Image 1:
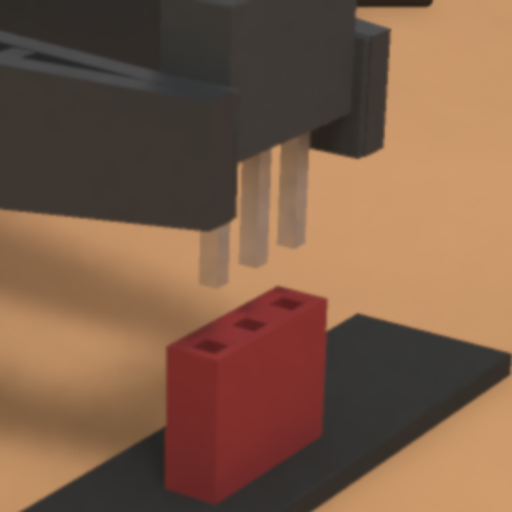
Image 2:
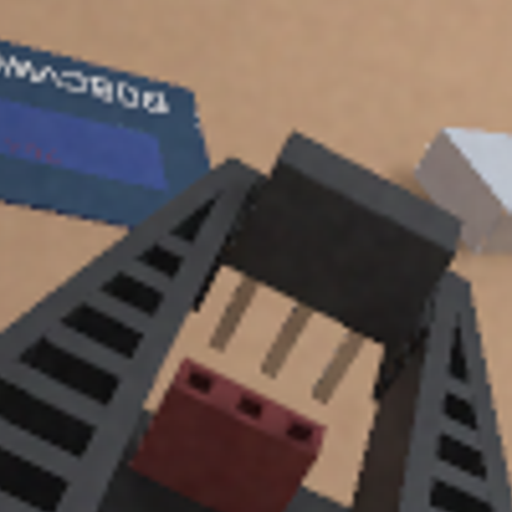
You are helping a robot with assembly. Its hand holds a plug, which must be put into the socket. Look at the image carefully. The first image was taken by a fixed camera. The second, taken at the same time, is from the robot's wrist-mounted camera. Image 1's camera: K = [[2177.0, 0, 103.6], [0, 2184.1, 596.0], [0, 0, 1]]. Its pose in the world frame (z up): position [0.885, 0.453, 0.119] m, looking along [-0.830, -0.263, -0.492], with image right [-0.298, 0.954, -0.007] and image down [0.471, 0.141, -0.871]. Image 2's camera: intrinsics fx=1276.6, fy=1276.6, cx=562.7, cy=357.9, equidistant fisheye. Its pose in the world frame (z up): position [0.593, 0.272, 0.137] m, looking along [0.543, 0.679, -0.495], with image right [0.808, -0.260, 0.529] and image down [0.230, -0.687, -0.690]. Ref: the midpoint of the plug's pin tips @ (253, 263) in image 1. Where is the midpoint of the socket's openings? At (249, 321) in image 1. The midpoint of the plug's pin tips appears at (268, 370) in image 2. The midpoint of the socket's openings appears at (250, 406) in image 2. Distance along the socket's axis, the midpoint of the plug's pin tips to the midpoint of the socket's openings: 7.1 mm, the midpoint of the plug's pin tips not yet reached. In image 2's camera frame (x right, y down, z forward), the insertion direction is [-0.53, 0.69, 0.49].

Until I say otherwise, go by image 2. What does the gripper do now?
It's lined up and straight, so slide it straight in.

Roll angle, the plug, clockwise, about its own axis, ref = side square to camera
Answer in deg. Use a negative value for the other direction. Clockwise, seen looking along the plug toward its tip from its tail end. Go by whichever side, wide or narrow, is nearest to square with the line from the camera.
-6
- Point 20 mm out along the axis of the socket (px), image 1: (253, 154)
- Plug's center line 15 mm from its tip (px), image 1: (257, 135)
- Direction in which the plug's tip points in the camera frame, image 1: [0.00, 0.87, 0.49]
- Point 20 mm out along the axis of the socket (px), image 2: (309, 305)
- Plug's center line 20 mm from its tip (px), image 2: (329, 264)
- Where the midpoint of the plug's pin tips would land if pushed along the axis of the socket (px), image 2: (248, 404)
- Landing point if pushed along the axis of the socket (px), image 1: (251, 321)
